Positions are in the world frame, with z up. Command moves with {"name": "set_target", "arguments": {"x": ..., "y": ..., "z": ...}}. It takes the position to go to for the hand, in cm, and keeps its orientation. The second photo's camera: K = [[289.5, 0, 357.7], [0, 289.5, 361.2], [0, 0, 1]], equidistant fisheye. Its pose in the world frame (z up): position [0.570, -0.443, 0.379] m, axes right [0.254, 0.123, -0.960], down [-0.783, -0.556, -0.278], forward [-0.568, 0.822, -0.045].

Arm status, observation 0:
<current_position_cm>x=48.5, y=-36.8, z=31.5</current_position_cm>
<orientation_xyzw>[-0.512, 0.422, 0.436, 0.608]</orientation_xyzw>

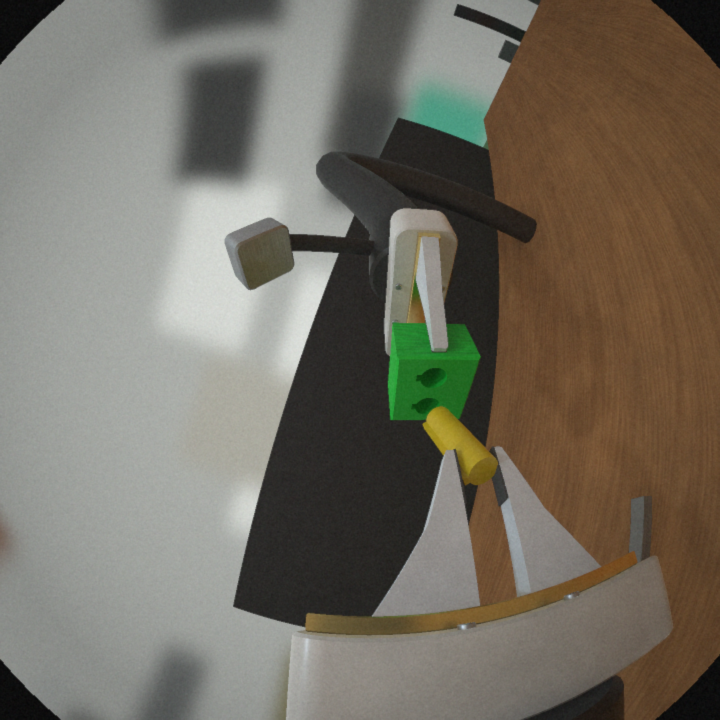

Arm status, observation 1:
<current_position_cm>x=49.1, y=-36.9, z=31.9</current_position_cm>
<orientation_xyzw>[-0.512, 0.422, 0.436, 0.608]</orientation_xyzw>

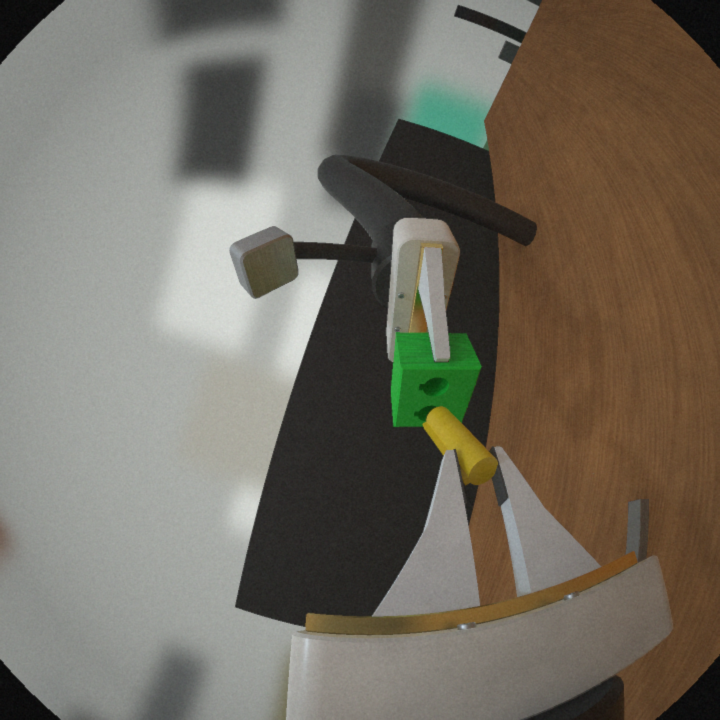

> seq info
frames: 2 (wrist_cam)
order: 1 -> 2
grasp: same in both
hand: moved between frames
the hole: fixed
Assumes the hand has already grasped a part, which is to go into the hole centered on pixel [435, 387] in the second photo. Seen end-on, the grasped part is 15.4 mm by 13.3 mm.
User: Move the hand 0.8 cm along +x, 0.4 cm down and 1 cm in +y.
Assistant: {"name": "set_target", "arguments": {"x": 49.9, "y": -35.9, "z": 31.5}}
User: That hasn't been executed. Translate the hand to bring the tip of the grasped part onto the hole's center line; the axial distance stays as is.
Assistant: {"name": "set_target", "arguments": {"x": 49.6, "y": -36.9, "z": 32.0}}
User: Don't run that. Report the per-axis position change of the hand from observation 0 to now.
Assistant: x=0.6, y=-0.1, z=0.4
